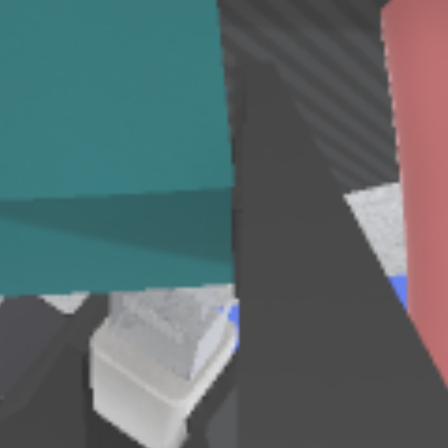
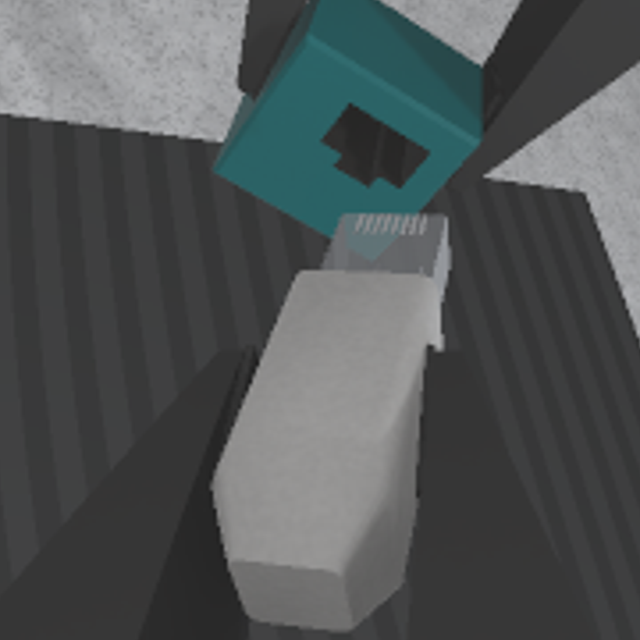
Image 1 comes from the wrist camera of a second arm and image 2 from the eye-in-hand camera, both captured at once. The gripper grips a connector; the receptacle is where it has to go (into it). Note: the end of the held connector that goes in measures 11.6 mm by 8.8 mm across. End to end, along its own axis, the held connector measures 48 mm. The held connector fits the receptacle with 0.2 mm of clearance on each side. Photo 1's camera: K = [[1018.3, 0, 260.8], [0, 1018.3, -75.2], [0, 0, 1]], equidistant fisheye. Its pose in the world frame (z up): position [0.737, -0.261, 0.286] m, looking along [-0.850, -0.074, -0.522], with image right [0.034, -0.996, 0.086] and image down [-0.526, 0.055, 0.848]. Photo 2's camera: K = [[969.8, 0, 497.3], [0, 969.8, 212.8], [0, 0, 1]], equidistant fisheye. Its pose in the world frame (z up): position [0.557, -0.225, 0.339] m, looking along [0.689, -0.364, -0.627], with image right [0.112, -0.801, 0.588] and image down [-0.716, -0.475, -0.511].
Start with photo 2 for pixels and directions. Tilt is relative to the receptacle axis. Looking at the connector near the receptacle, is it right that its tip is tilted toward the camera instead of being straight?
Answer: No
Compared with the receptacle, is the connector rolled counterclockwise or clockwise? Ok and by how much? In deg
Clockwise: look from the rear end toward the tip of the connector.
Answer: 39° counterclockwise
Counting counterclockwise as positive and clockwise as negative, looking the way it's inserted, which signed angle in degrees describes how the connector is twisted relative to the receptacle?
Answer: 39°
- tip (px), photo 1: (172, 289)
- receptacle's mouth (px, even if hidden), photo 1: (119, 215)
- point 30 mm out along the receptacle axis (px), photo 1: (144, 323)
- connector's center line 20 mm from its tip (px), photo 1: (162, 349)
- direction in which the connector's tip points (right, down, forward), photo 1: [0.13, -0.68, -0.72]
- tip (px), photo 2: (397, 237)
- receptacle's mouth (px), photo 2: (375, 147)
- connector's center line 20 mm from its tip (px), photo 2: (361, 356)
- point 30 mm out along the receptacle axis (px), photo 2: (345, 313)
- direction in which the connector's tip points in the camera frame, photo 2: [0.09, -0.54, 0.84]
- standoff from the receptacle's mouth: 0.0162 m
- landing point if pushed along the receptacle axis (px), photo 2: (408, 156)
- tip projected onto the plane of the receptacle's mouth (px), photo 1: (162, 225)
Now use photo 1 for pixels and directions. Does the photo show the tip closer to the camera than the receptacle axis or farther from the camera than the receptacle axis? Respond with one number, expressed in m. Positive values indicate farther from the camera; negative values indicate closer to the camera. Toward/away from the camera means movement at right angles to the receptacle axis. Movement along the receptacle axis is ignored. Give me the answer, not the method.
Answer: -0.0018
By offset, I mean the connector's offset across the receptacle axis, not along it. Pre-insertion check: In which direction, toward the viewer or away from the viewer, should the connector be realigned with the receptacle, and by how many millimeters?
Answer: Away from the viewer, 1.8 mm
